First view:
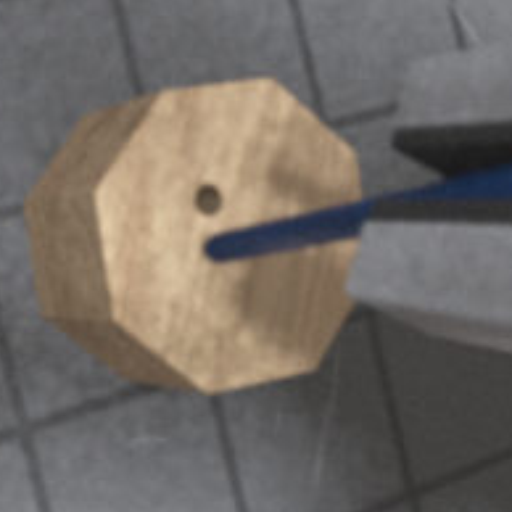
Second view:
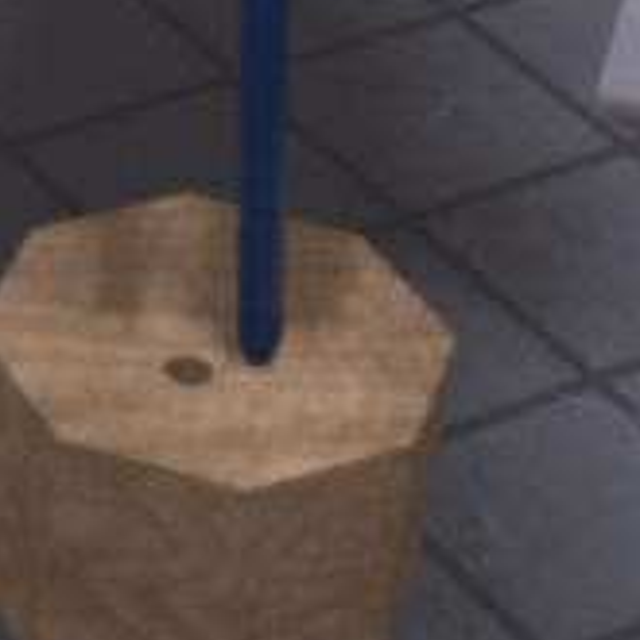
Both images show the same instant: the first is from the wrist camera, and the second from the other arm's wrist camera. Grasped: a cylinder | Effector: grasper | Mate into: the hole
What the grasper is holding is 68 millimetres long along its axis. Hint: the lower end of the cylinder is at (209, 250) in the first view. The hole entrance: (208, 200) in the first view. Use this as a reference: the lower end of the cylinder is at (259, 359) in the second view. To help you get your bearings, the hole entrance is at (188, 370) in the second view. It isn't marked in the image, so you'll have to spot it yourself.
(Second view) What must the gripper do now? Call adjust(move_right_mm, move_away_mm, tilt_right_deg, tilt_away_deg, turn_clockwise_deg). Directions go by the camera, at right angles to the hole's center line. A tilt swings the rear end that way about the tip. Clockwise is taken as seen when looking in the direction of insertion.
adjust(-6.2, -2.7, 5, 1, 0)
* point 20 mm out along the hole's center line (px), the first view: (288, 191)
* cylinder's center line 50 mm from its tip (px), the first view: (460, 198)
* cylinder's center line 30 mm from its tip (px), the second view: (263, 83)
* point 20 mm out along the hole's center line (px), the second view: (210, 189)
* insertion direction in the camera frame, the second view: [-0.05, 0.86, 0.51]
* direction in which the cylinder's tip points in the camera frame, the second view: [0.04, 0.86, 0.50]
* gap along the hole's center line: 0.3 mm
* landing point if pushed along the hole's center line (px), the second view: (259, 361)
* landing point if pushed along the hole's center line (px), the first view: (208, 250)
